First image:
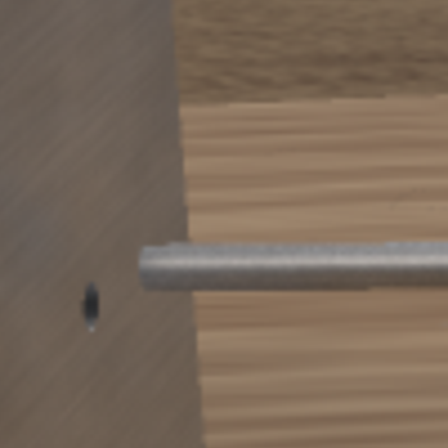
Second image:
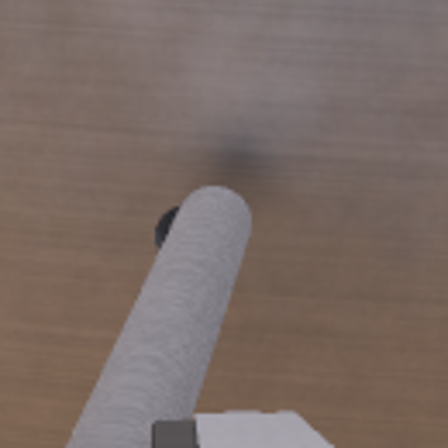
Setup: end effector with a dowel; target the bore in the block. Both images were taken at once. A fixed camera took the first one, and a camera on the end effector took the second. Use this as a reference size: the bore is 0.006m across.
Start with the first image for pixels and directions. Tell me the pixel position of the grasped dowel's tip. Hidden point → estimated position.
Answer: (146, 268)

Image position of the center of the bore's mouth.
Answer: (91, 306)

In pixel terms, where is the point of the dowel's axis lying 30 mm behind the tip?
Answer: (377, 266)

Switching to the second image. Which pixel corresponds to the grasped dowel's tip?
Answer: (214, 221)

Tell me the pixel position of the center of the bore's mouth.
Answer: (191, 238)

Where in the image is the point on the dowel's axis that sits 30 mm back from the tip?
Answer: (152, 380)

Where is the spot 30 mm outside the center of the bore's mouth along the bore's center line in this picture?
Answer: (134, 408)

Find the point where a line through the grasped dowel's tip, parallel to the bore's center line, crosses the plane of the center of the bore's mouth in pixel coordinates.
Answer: (223, 191)

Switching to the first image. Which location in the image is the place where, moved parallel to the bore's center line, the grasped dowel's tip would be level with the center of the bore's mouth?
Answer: (94, 266)

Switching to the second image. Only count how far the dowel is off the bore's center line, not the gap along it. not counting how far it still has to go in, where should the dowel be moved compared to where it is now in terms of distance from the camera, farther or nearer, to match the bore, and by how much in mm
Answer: farther, 4.8 mm

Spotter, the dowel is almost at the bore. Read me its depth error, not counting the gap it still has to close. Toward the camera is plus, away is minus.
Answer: +4.8 mm

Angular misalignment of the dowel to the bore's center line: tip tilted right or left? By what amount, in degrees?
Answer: right, 2°

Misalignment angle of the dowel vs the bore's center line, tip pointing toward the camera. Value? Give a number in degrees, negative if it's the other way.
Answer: -2

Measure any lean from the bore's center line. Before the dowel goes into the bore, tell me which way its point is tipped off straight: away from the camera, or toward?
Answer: Away
